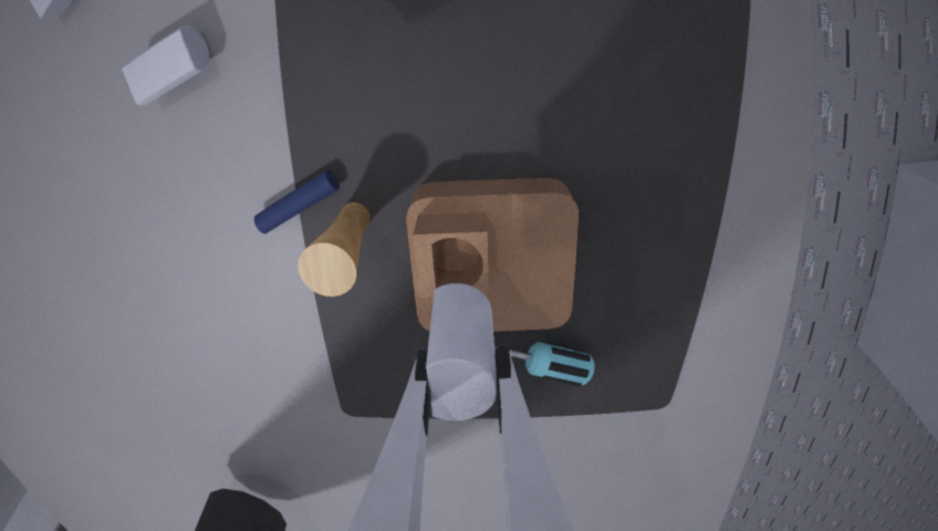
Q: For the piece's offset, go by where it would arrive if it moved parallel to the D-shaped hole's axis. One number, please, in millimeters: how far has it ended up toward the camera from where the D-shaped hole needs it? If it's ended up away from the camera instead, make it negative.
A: +2.6 mm
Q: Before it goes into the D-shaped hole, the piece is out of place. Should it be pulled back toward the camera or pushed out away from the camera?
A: Pushed out
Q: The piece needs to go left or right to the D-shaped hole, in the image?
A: Left
